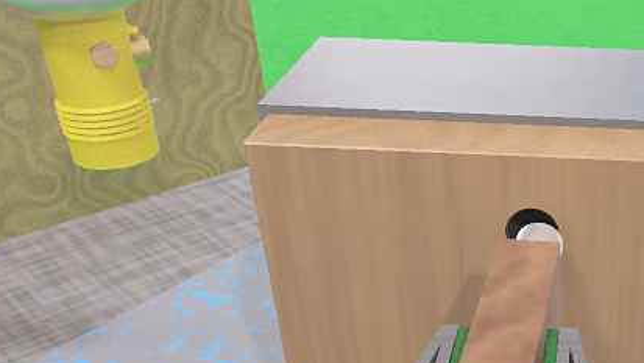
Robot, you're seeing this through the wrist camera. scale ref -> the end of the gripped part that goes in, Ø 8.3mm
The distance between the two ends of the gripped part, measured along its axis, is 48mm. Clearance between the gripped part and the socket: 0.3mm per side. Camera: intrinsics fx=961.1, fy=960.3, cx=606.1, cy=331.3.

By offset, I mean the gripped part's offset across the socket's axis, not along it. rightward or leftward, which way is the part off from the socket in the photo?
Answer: rightward
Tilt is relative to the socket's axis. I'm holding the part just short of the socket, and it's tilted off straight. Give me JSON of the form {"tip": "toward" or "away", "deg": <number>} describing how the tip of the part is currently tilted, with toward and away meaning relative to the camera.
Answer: {"tip": "toward", "deg": 2.3}
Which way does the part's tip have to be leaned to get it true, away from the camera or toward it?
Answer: Away
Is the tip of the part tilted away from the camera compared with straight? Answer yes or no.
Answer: no
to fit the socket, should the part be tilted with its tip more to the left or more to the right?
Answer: left
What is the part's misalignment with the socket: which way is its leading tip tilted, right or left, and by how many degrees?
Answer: Right, 1.6 degrees
